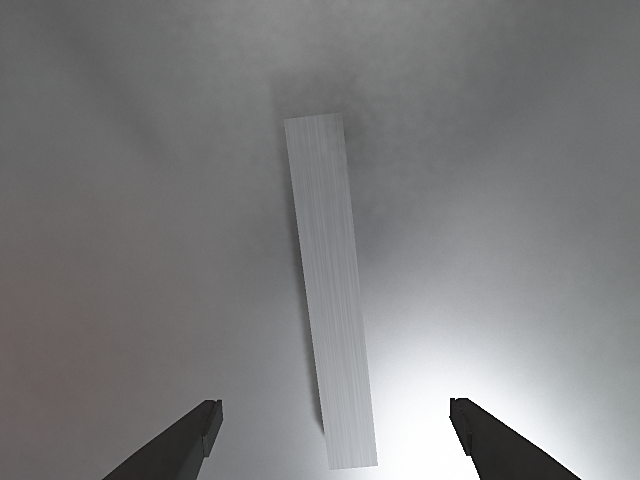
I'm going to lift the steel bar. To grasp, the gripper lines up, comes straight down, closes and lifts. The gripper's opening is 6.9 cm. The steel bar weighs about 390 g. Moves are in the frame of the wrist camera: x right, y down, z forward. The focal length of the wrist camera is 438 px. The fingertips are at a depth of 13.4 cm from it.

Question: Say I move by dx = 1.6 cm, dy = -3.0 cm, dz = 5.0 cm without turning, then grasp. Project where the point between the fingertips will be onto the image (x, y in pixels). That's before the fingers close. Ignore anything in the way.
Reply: [368, 289]

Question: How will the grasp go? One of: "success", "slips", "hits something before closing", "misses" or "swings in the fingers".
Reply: success

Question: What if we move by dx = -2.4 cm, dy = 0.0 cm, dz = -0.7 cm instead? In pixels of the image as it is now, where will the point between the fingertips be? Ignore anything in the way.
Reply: [252, 417]
